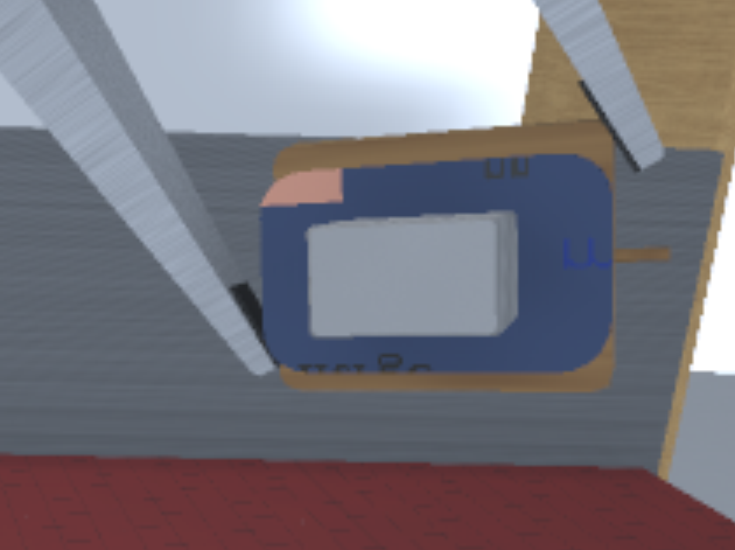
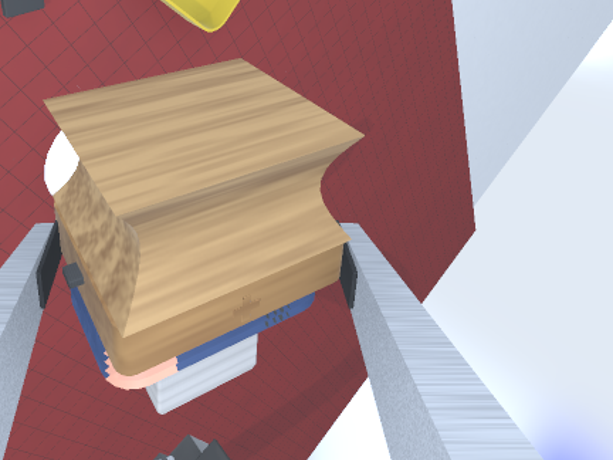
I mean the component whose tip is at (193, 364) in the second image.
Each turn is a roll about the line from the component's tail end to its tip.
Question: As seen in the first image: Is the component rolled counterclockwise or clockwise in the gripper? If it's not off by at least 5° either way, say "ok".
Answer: clockwise

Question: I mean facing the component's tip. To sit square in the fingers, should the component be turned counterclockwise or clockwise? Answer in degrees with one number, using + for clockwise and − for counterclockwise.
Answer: -29
